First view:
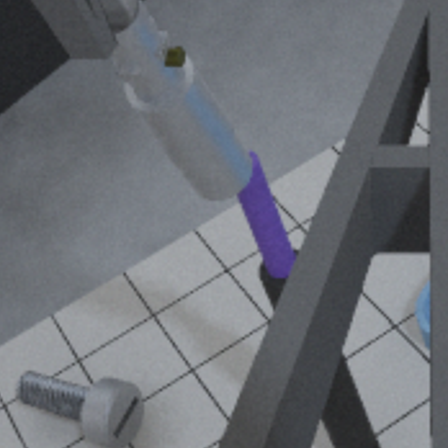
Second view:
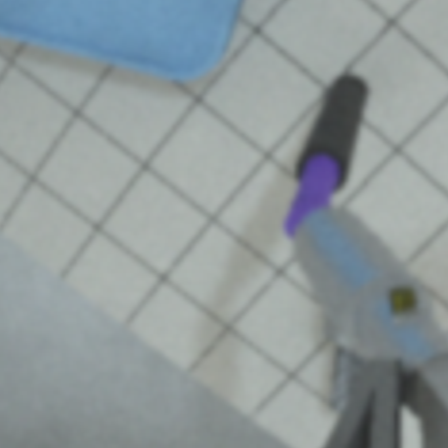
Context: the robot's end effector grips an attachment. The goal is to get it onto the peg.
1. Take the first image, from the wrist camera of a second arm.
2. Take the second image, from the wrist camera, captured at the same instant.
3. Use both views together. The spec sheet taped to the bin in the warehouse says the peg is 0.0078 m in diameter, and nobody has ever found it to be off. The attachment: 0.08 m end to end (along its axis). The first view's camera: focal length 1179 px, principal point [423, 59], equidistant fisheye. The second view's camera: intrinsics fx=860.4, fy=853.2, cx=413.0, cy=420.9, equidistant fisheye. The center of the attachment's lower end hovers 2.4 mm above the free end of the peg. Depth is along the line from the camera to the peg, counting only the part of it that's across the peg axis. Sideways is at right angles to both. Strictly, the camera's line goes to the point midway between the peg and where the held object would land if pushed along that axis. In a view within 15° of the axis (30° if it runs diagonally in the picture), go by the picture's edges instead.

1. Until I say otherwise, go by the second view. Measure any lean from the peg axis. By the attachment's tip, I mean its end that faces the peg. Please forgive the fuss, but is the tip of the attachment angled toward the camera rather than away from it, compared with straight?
No
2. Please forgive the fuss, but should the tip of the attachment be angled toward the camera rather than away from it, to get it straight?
Yes
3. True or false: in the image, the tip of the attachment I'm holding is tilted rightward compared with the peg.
False
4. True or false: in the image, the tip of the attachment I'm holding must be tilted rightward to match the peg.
True
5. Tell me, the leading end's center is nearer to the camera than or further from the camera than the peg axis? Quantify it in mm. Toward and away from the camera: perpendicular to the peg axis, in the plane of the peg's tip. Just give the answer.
Further, 0.9 mm
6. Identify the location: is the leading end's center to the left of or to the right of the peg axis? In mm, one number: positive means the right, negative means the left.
5.9
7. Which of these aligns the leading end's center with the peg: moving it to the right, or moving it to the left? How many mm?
Left, 5.9 mm
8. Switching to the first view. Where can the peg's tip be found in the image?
[241, 162]
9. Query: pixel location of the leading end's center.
[221, 171]
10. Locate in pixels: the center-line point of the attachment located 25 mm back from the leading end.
[184, 117]
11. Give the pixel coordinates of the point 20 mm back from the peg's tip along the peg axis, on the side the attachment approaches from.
[216, 97]
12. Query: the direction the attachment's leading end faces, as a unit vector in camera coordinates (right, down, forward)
[0.16, 0.52, 0.84]
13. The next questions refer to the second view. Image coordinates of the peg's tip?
[303, 226]
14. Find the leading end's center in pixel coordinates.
[330, 243]
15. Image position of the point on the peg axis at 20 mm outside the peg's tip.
[290, 266]
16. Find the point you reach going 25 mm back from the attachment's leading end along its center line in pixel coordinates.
[363, 286]
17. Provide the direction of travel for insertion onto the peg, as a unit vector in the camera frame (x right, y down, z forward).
[0.00, -0.56, 0.83]
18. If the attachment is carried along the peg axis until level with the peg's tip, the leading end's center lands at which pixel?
[331, 238]
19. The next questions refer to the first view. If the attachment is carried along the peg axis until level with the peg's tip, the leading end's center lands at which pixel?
[224, 178]
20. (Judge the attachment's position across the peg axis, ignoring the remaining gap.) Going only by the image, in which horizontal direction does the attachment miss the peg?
Leftward
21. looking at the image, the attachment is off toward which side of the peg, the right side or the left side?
the left side
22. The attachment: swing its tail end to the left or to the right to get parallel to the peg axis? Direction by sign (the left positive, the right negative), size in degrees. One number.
-6.6
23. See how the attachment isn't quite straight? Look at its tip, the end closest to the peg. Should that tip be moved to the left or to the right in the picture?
Left
